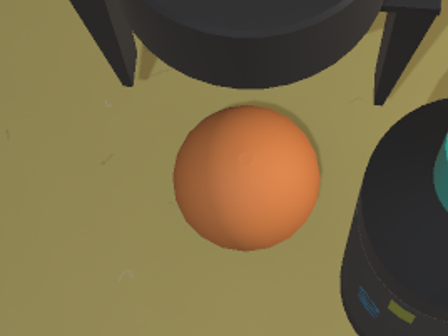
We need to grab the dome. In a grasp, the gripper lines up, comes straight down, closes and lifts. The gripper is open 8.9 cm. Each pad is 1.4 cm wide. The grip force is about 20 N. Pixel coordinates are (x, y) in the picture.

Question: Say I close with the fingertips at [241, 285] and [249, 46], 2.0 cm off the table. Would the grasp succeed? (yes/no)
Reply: no
